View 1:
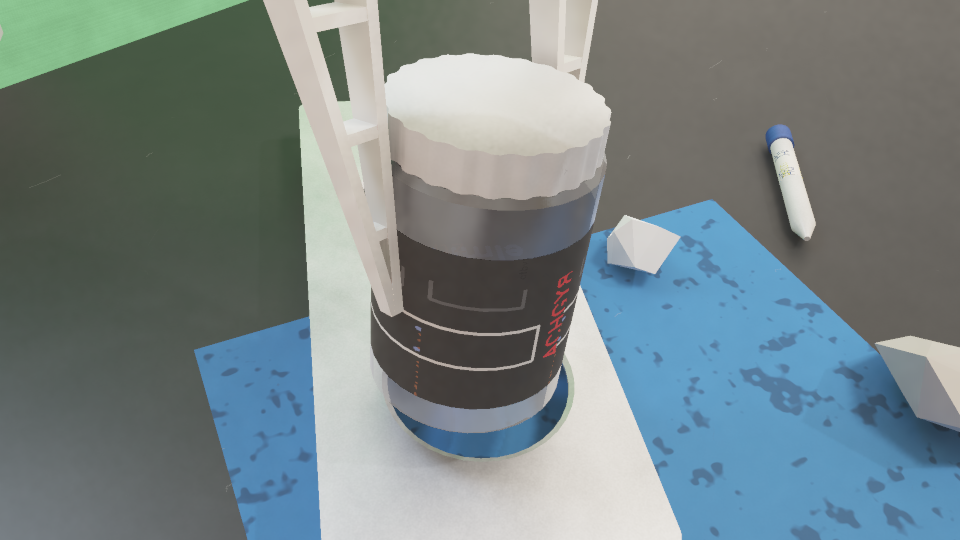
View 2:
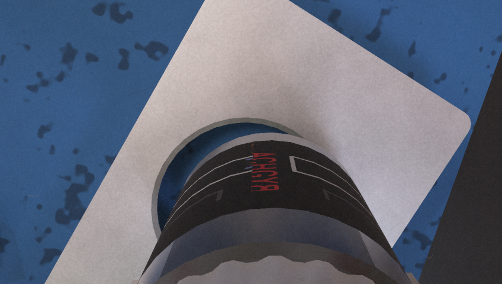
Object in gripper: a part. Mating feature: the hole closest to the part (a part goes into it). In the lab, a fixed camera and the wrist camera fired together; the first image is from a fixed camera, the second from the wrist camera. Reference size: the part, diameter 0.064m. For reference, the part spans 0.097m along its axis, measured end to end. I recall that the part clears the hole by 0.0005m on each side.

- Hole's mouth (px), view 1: (478, 377)
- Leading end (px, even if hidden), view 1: (464, 363)
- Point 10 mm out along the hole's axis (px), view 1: (480, 359)
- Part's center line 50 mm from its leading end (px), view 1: (479, 244)
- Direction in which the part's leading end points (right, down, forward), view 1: [-0.10, 0.79, 0.60]
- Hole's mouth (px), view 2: (244, 209)
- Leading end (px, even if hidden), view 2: (269, 221)
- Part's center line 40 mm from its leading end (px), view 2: (271, 280)
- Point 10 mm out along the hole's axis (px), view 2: (246, 218)
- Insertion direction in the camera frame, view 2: [-0.08, -0.18, 0.98]
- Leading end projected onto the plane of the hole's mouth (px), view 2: (265, 208)
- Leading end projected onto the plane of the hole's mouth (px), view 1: (462, 387)
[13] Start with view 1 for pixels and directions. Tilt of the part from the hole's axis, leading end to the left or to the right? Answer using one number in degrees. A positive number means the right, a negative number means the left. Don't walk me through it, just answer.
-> -1
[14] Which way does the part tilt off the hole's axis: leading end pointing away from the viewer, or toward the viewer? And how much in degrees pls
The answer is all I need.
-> Toward, 7 degrees
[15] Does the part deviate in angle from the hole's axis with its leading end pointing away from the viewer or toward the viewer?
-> Toward
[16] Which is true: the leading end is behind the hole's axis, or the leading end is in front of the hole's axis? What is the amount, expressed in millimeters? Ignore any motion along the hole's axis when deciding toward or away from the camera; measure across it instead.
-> In front, 5 mm
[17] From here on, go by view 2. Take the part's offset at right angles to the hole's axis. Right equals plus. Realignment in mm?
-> -7 mm
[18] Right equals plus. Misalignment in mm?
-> 7 mm
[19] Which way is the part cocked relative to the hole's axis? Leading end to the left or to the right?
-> Right
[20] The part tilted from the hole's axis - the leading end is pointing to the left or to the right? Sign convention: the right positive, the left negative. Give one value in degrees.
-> +7
